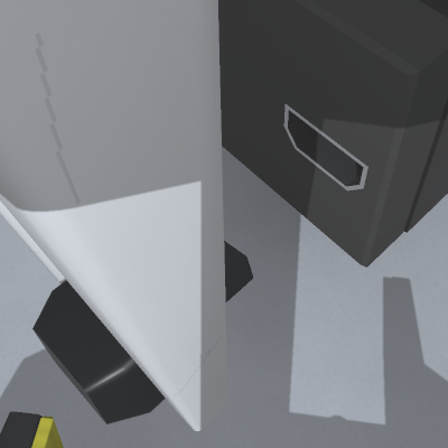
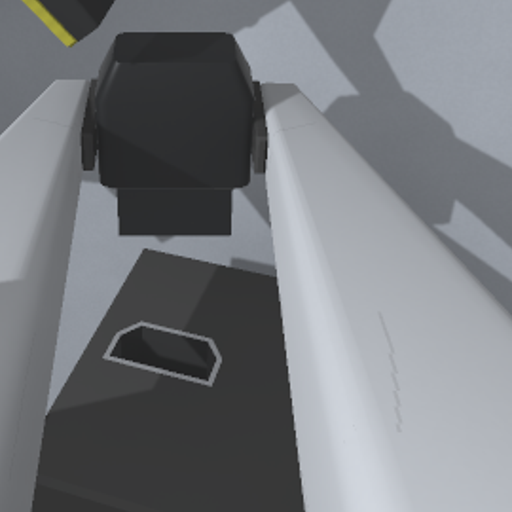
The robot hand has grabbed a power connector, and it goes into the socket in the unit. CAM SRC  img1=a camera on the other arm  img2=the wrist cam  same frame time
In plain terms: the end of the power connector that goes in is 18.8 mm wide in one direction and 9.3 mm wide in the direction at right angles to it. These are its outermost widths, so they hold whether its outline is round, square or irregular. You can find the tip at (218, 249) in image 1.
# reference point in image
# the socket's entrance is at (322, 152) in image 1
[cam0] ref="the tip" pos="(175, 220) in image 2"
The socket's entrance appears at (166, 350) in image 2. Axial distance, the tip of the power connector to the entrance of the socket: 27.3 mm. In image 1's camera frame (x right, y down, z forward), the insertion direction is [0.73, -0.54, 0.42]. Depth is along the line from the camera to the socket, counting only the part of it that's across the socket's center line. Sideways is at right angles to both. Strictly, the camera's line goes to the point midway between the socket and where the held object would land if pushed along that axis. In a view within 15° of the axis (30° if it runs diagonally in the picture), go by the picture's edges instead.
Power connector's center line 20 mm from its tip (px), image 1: (131, 322)
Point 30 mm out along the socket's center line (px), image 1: (206, 247)
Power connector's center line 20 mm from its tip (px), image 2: (174, 120)
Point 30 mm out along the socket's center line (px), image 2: (167, 220)
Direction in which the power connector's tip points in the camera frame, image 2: [0.00, 0.83, 0.56]
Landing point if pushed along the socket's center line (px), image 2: (173, 336)
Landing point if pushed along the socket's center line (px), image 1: (321, 163)

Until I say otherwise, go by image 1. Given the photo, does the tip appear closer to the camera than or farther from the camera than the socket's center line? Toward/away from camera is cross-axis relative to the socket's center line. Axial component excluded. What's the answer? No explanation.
Farther

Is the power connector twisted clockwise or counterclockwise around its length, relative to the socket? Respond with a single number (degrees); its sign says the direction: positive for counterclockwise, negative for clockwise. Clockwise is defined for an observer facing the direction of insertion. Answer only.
18
